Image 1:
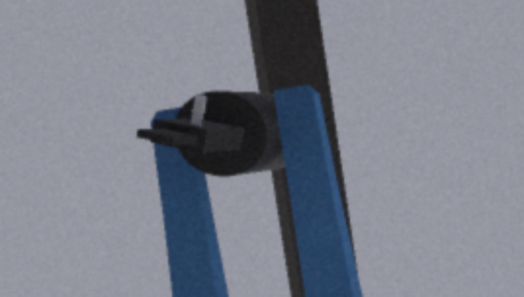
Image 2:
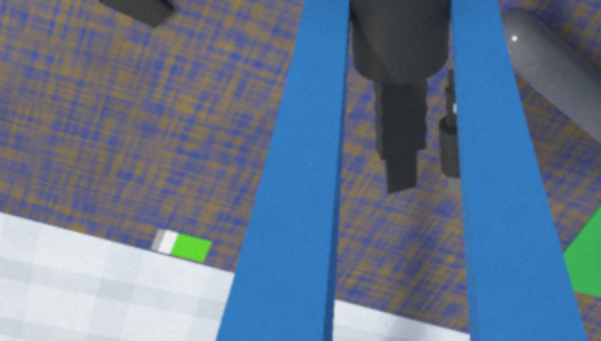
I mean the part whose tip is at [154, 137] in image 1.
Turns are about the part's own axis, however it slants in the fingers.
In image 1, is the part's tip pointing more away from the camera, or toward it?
toward
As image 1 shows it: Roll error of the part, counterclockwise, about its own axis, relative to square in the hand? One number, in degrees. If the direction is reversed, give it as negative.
-20
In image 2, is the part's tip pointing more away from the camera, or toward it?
away
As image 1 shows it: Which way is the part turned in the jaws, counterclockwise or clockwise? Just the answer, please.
clockwise
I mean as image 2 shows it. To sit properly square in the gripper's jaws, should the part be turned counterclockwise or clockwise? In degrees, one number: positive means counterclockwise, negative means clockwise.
-20
